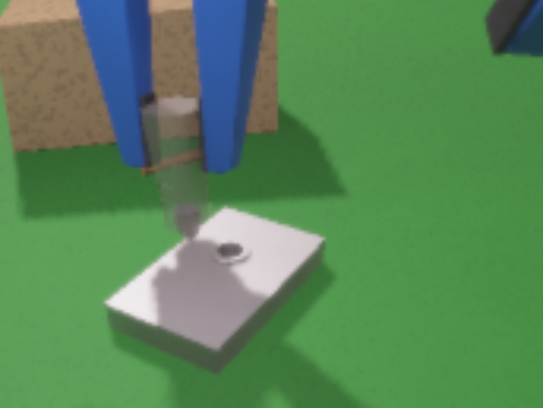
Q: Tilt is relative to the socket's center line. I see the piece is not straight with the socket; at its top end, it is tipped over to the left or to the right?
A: It is tipped to the left.

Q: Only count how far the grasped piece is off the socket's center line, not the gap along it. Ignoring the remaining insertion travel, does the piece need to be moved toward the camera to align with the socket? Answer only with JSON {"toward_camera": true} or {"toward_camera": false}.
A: {"toward_camera": true}

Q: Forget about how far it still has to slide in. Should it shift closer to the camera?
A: Yes

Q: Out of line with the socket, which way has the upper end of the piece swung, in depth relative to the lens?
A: Away from the lens

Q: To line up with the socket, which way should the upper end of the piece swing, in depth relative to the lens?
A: Toward the lens

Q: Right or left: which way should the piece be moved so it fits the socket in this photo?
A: right

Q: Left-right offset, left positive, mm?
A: 11.0 mm
